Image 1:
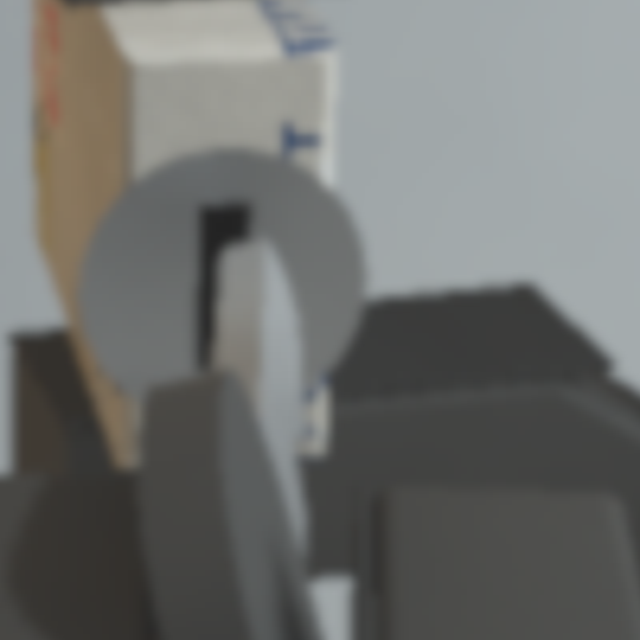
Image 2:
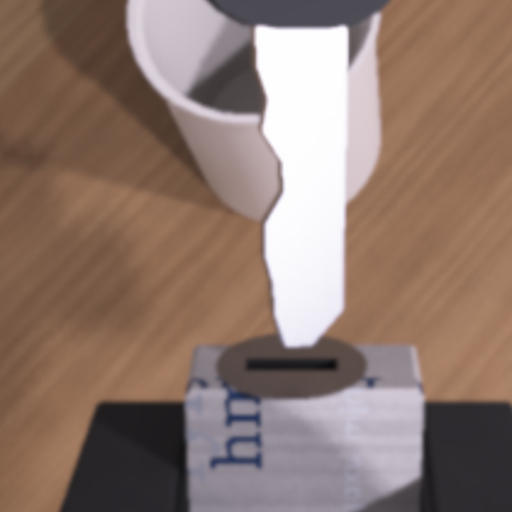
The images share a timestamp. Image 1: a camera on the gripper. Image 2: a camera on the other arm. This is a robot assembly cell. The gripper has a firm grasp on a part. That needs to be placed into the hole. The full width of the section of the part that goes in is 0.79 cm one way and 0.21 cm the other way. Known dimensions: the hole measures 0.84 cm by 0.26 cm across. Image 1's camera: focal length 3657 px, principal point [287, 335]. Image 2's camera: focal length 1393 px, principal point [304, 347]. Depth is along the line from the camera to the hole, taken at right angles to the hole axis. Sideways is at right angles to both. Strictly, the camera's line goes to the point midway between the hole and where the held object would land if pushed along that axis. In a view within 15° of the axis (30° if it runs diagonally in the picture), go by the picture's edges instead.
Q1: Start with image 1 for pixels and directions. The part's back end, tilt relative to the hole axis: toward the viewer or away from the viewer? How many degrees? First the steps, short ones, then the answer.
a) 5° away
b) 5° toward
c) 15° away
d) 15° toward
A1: Leading end at [268, 299]
30 mm back along its center line: [257, 572]
If it were straight, that would be at [409, 574]
The difference has a component of 63.2 px toward the viewer
At about 22.65 px/mm, that's 63.2 / 22.65 = 2.8 mm
Its back end leans asin(2.8 / 30) = 5° that way, so its leading end points away from the viewer
Answer: b

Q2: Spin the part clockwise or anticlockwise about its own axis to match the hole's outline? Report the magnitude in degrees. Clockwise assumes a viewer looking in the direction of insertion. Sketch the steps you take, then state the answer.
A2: Across its leading end, its midline runs from [247, 305] to [290, 294]
Matched to the hole, that would run from [246, 299] to [290, 300]
So it's rolled about 16° anticlockwise
Answer: 16° clockwise

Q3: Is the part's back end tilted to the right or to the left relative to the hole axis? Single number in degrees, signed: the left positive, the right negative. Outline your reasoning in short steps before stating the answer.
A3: Leading end at [268, 299]
30 mm back along its center line: [257, 572]
If it were straight, that would be at [409, 574]
The difference has a component of 134.7 px to the left
At about 25.61 px/mm, that's 134.7 / 25.61 = 5.3 mm
Its back end leans asin(5.3 / 30) = 10° that way, so its leading end points to the right
Answer: 10

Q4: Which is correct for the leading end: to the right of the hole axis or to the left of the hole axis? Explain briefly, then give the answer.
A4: Leading end at [268, 299], hole at [223, 286]
Gap along the axis ≈ 3.0 mm
Pushed straight in, it lands at [257, 277]
Its miss has a component of 34.5 px to the right
Scale that way ≈ 21.13 px/mm
Offset = 34.5 / 21.13 = 1.6 mm
Answer: right
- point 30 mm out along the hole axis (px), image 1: [353, 554]
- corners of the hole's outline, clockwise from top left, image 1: [197, 203], [251, 201], [248, 367], [195, 370]
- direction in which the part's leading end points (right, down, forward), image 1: [0.01, -0.36, 0.93]
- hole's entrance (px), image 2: [291, 365]
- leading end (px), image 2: [295, 342]
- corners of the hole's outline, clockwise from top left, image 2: [246, 358], [337, 358], [337, 371], [245, 371]
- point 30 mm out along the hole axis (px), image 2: [290, 38]
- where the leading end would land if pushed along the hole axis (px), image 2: [295, 372]
